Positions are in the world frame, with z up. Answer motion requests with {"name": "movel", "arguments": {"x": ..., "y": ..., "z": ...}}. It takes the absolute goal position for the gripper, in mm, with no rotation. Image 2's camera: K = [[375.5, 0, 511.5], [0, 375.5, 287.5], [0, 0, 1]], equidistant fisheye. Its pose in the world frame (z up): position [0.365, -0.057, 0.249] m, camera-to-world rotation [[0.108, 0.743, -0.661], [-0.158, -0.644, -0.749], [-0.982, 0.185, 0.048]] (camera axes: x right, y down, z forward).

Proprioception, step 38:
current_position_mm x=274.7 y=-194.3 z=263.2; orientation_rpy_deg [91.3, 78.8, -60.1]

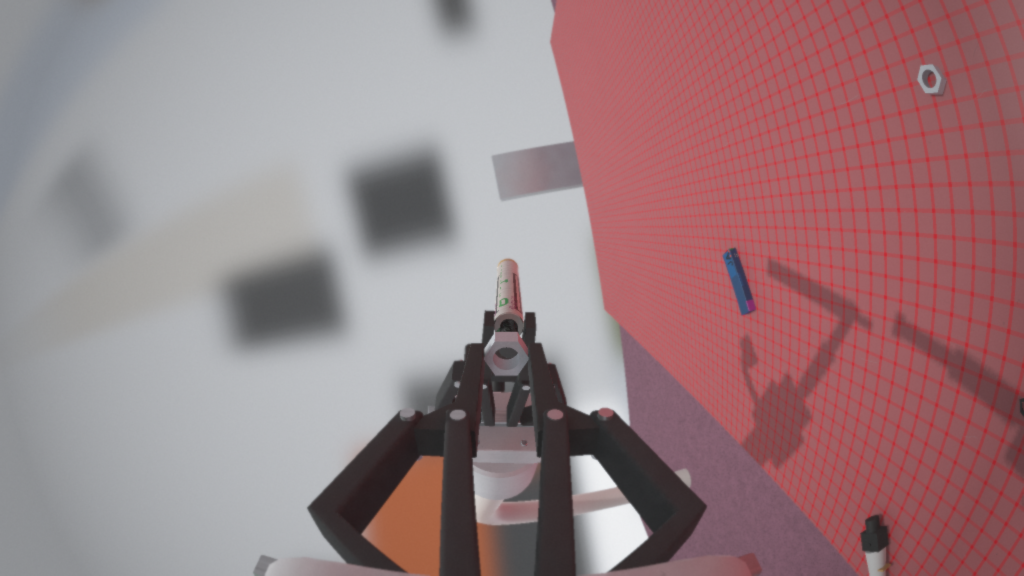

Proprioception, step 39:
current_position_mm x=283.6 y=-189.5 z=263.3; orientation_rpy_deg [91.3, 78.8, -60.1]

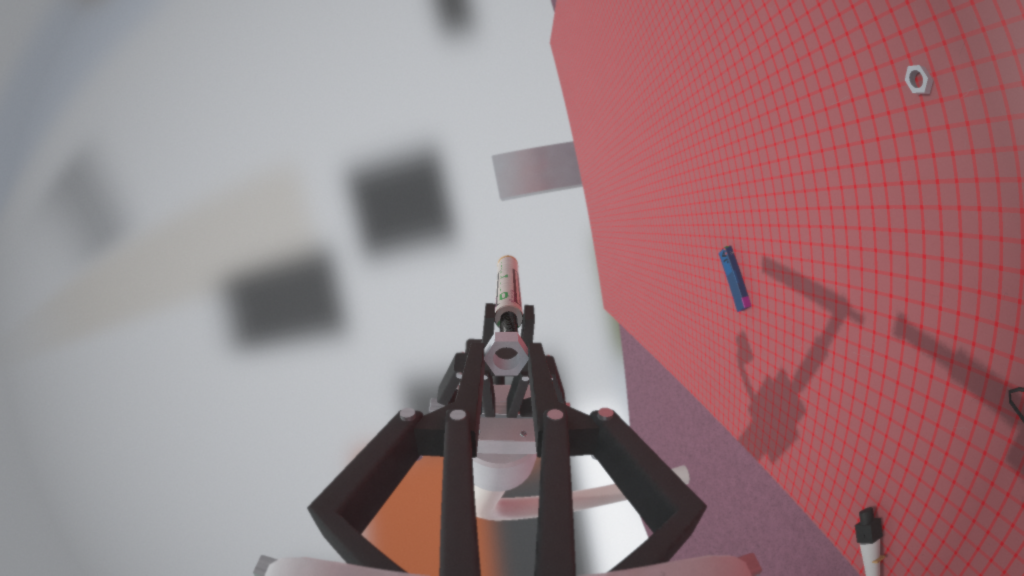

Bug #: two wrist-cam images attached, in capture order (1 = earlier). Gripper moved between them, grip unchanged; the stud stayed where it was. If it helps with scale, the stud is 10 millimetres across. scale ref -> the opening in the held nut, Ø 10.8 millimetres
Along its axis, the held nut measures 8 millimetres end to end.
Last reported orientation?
[91.3, 78.8, -60.1]
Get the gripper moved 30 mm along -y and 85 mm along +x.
{"name": "movel", "arguments": {"x": 368.6, "y": -219.5, "z": 263.3}}
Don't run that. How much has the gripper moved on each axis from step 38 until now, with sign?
x=8.9 y=4.8 z=0.1
